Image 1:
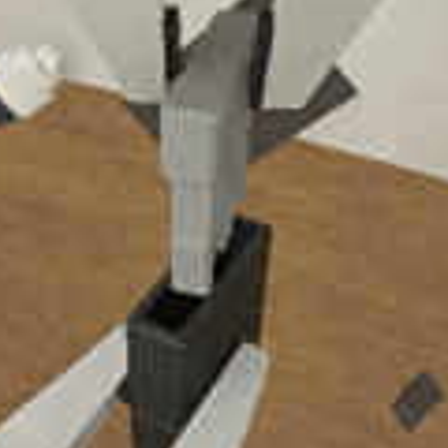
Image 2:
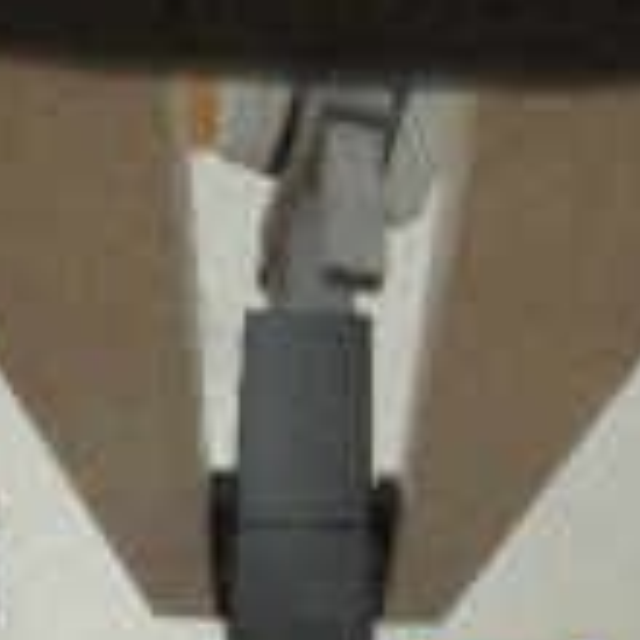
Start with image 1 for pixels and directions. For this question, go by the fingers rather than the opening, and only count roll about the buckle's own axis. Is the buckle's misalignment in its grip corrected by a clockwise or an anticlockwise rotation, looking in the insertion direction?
Anticlockwise
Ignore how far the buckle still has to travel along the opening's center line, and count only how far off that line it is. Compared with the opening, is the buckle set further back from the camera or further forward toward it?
Further forward
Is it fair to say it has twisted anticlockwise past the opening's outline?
Yes
